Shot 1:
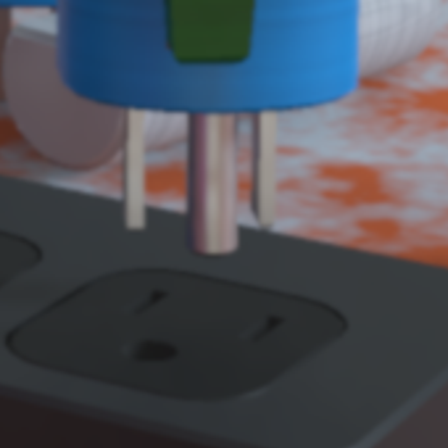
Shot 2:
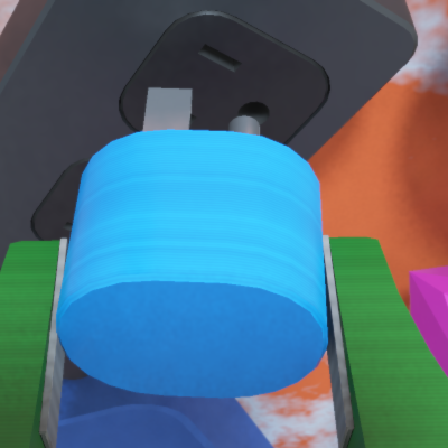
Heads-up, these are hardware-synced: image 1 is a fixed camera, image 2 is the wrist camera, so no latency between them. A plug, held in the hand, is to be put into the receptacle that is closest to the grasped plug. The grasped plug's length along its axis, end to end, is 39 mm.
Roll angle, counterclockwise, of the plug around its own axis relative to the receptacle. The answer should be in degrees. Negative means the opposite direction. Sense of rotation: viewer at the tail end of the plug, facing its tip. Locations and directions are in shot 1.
33.4
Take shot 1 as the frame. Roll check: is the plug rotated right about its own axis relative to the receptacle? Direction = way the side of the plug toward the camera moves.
yes
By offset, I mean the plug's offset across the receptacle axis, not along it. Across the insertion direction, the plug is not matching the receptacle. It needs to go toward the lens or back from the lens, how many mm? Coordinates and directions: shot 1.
Toward the lens, 3.7 mm.
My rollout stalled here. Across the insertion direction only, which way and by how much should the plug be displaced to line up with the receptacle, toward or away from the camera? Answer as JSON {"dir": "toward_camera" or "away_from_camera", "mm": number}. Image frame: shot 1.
{"dir": "toward_camera", "mm": 3.7}
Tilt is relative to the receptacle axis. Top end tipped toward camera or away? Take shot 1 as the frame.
away
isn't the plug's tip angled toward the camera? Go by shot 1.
yes
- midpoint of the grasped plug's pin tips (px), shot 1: [203, 235]
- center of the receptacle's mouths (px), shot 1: [178, 331]
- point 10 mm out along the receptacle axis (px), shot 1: [182, 232]
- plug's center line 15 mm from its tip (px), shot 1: [205, 82]
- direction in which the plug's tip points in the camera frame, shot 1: [-0.01, 0.98, 0.21]
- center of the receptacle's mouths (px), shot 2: [224, 99]
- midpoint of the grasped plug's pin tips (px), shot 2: [205, 124]
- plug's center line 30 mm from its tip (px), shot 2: [195, 283]
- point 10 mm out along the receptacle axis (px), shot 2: [228, 142]
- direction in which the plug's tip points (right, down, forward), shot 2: [0.04, -0.80, 0.60]
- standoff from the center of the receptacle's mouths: 8.4 mm
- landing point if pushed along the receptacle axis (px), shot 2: [203, 88]
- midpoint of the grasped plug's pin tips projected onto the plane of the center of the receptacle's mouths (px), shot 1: [200, 318]
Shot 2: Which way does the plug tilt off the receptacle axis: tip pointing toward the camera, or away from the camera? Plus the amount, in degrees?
toward, 0.9°
